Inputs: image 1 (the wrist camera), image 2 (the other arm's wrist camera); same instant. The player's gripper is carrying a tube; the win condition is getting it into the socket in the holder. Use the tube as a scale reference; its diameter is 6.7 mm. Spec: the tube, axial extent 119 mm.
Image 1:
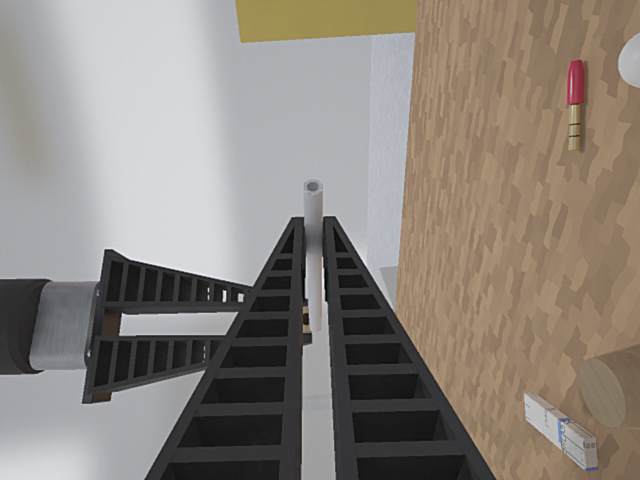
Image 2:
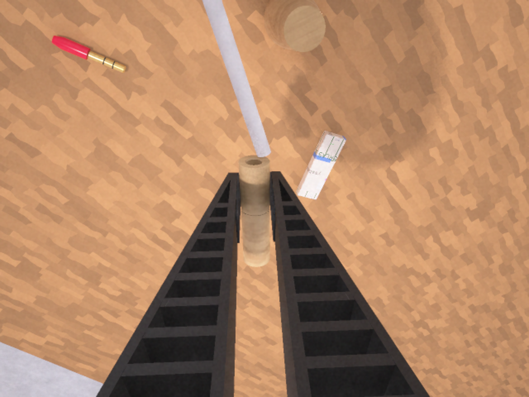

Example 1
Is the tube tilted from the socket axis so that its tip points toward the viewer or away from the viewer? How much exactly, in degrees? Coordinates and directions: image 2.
Away, 5°
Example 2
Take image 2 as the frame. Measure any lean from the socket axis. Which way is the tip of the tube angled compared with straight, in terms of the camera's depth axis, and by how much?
Away from the camera, 5°
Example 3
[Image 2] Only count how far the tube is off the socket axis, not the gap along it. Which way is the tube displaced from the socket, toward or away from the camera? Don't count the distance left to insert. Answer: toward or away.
away
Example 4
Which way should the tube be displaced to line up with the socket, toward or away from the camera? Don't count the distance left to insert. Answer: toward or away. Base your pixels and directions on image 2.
toward
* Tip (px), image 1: (315, 326)
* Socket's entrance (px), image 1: (306, 318)
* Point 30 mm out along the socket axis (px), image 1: (310, 311)
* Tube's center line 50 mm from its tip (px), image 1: (314, 285)
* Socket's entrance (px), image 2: (254, 161)
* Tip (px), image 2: (263, 153)
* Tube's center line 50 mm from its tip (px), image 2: (226, 42)
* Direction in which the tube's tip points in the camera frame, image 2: [0.29, 0.78, 0.55]
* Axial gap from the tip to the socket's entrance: 1.6 mm
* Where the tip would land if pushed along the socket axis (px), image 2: (264, 156)
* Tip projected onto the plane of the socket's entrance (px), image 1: (315, 327)
